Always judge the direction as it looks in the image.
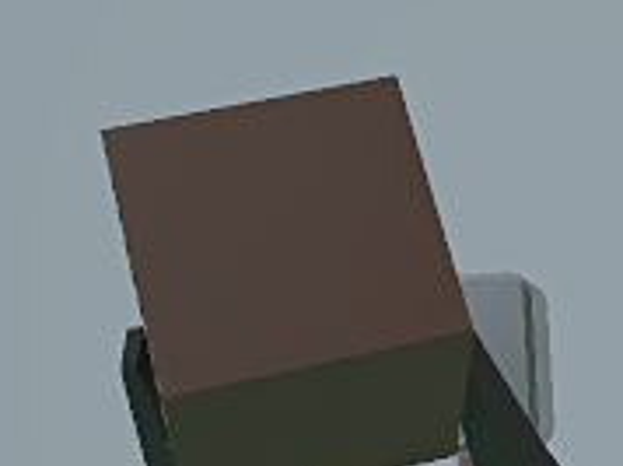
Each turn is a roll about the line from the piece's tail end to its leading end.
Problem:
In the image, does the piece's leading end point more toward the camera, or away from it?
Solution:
toward
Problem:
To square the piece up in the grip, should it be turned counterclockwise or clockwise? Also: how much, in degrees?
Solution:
clockwise, 16 degrees
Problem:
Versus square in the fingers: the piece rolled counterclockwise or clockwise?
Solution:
counterclockwise
